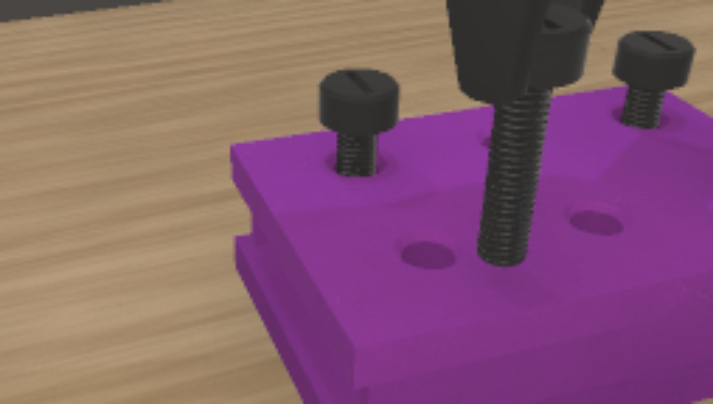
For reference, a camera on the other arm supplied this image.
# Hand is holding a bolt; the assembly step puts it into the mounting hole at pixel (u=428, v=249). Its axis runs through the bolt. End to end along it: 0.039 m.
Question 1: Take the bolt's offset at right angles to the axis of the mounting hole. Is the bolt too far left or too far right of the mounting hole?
right
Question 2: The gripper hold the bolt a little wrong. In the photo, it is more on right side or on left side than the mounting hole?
Right side
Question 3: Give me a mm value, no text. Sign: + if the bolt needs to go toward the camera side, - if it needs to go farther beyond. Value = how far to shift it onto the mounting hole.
-5
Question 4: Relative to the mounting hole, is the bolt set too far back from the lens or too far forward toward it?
Too far forward toward the lens, 5 mm.
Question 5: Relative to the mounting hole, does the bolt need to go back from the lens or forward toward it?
Back from the lens, 5 mm.
